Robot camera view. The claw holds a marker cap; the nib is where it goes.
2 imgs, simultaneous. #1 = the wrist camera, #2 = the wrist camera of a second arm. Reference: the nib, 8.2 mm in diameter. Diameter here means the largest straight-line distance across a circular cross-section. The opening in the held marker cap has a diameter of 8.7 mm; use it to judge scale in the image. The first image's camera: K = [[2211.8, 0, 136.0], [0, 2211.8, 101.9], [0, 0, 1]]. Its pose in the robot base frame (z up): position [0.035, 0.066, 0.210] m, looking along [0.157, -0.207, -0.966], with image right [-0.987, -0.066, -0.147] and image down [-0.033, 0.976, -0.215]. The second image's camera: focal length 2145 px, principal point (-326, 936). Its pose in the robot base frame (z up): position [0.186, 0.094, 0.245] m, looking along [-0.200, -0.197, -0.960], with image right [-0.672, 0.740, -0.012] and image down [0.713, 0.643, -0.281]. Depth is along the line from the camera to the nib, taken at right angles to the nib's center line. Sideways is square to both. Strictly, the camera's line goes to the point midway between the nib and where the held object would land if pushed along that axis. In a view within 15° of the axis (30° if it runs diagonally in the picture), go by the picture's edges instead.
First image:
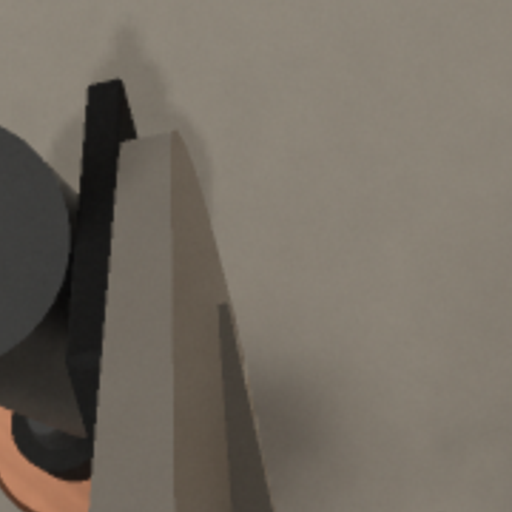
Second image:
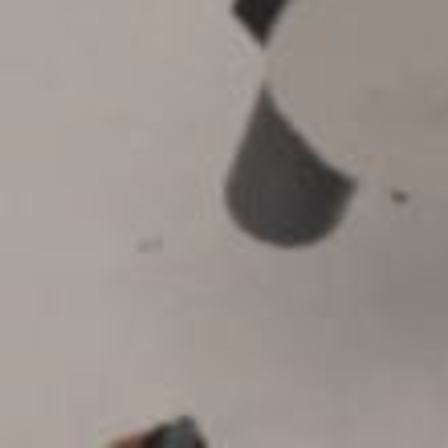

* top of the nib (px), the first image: (43, 417)
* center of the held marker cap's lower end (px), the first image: (101, 347)
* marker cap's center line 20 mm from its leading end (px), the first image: (42, 308)
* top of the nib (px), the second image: (186, 425)
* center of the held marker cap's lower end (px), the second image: (284, 196)
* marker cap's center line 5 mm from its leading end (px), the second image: (299, 162)
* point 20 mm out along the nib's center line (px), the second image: (231, 319)
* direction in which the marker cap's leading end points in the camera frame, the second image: [0.01, 0.28, 0.96]
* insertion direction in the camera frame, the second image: [0.01, 0.28, 0.96]
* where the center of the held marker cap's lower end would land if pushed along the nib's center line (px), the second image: (217, 354)
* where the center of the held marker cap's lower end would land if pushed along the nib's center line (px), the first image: (160, 387)

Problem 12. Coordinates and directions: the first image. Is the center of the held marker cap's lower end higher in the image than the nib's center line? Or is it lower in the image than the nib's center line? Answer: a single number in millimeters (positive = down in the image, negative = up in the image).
-2

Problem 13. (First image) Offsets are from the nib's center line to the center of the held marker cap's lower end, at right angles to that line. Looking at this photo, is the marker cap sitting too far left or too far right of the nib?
It's sitting too far right.

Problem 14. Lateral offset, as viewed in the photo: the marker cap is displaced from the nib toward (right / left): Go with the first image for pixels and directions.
Right

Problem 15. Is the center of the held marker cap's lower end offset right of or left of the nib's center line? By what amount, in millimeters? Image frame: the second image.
0 mm

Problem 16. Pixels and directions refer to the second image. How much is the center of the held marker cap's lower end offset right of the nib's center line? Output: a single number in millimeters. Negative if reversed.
0
